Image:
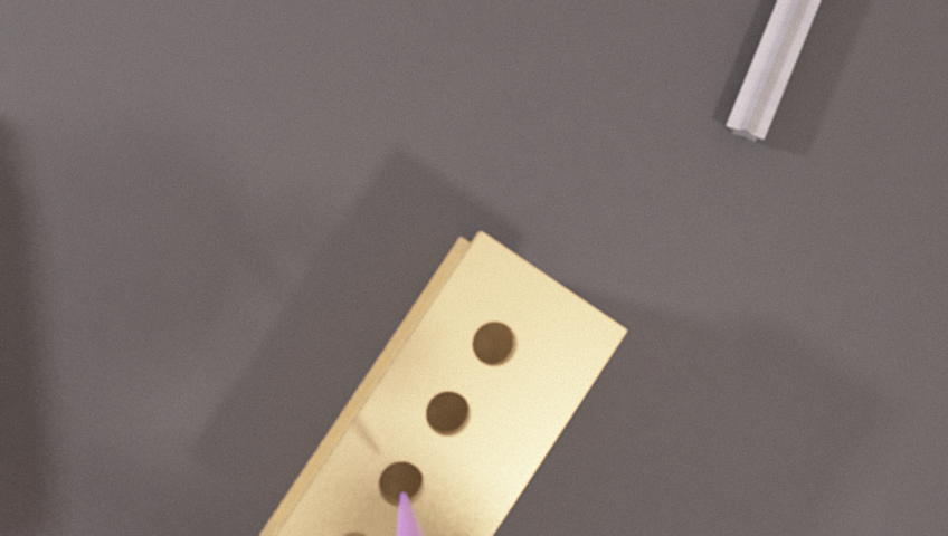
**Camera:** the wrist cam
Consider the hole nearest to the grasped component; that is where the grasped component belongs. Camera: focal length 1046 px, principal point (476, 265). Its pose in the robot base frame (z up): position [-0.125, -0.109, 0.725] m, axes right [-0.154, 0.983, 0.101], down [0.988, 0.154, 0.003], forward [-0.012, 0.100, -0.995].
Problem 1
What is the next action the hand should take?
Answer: It's lined up and straight, so guide it straight in.
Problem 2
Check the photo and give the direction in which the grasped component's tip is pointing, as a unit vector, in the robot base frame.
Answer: [0.00, 0.00, -1.00]
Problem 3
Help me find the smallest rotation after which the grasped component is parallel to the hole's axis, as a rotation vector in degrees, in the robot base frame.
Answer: [0, 0, 0]
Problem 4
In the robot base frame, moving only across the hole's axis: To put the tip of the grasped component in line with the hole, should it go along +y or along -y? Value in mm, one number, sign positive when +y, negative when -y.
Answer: 0.1
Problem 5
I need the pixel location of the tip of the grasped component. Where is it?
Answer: (403, 495)
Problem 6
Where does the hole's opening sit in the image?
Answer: (401, 484)
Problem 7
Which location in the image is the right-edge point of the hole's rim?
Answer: (424, 483)
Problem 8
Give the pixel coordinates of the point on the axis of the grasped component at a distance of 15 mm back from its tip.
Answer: (407, 516)
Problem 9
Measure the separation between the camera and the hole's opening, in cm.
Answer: 20.2 cm
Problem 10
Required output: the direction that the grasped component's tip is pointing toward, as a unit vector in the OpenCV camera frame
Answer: [-0.10, -0.01, 0.99]
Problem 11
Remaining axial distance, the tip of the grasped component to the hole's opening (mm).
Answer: Can't tell exactly from nearly end-on: roughly 10 to 31 mm. A look from the side would help.
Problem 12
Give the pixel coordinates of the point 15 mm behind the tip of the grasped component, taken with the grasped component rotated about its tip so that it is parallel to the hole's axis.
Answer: (406, 516)
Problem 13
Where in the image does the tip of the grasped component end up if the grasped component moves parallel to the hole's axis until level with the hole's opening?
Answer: (401, 479)
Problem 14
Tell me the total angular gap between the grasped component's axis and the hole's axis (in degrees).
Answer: 0
